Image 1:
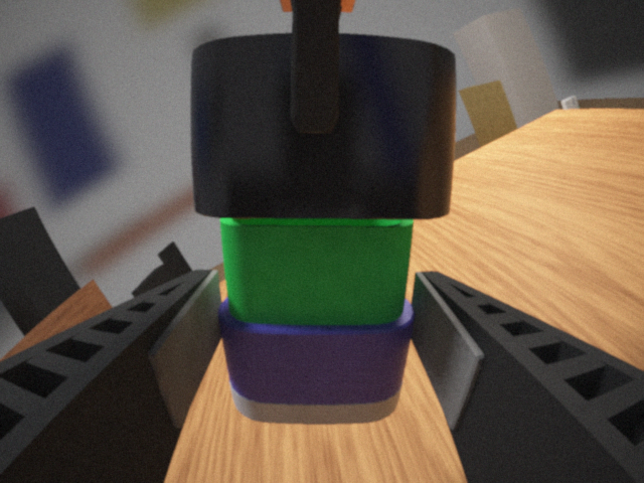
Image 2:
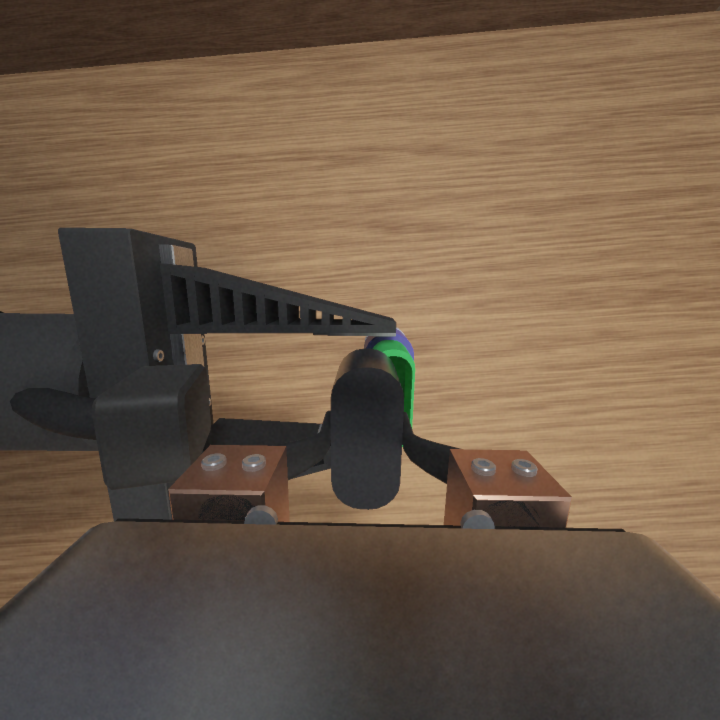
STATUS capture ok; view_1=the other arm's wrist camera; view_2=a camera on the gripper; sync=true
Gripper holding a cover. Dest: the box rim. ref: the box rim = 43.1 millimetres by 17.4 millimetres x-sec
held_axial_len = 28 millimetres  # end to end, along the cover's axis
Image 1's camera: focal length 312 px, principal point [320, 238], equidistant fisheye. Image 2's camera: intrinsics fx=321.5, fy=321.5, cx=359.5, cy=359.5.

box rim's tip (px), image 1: [316, 216]
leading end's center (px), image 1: [322, 205]
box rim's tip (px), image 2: [392, 401]
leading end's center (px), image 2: [366, 407]
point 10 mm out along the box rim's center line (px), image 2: [394, 411]
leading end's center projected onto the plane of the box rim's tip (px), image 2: [366, 403]
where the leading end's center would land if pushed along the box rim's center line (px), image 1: [322, 229]

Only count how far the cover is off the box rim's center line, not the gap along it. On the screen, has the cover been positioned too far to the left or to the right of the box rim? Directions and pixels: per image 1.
It has been positioned too far to the right.

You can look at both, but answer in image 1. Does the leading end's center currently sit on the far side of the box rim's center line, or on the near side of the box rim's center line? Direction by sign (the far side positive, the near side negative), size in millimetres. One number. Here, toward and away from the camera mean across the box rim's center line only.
-10.6
